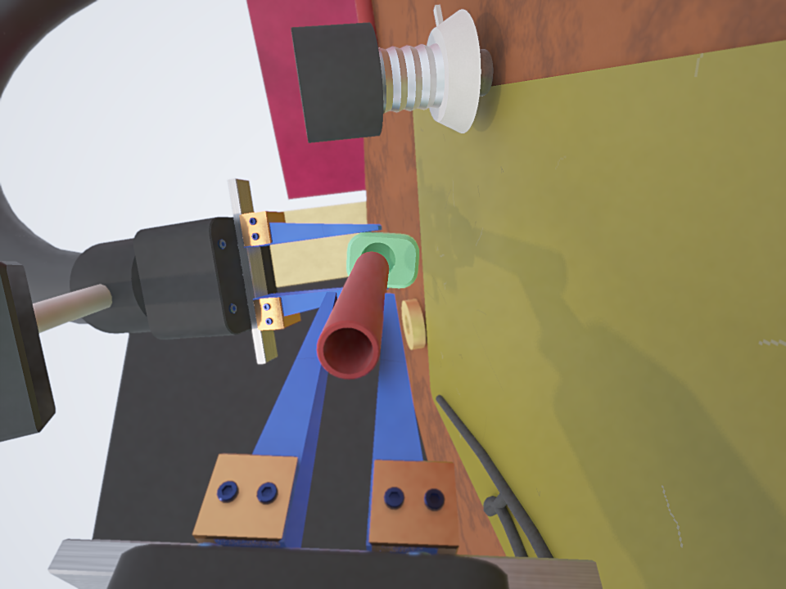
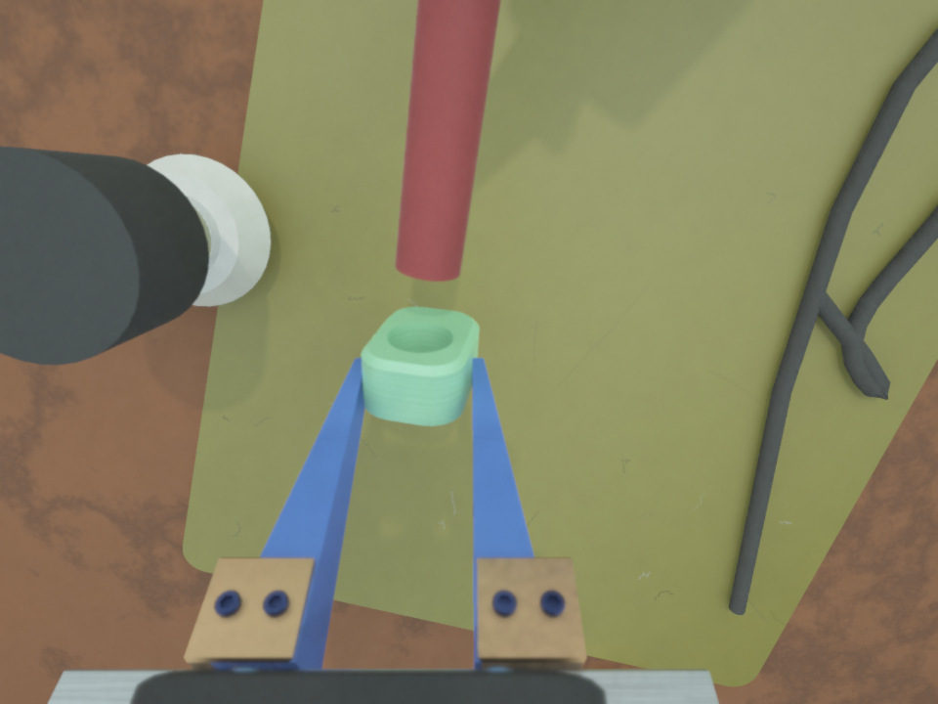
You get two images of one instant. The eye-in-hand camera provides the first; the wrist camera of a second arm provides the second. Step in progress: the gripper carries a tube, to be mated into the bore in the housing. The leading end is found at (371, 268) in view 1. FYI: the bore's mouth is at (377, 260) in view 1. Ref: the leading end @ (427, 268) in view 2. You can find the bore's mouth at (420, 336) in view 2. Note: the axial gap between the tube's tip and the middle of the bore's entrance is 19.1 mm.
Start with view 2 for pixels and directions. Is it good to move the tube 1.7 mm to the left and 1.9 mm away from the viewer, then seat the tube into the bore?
No. Tilt the tube's back end 6 degrees to the left, pivoting on its leading end. Then make that move, and slide it straight in.
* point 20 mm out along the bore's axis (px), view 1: (375, 264)
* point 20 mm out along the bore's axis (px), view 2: (420, 262)
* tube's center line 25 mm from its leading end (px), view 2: (440, 159)
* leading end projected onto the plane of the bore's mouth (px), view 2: (426, 340)
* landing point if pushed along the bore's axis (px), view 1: (374, 264)
